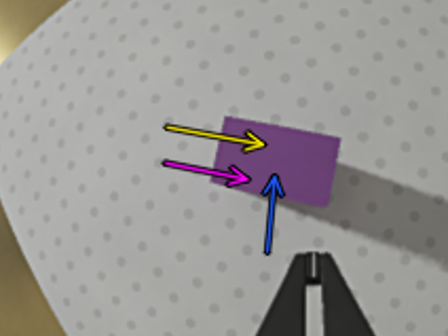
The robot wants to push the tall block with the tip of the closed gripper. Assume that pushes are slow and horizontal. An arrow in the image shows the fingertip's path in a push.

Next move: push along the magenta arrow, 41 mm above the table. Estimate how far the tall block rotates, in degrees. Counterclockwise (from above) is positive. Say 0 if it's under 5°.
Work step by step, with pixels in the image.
The push goes from [165, 163] to [246, 179].
In the image, it goes mostly right.
The center of mass is at [281, 168].
The push's line passes below the center of mass.
Pushing right, below the center of mass, turns it counterclockwise.
Answer: 28
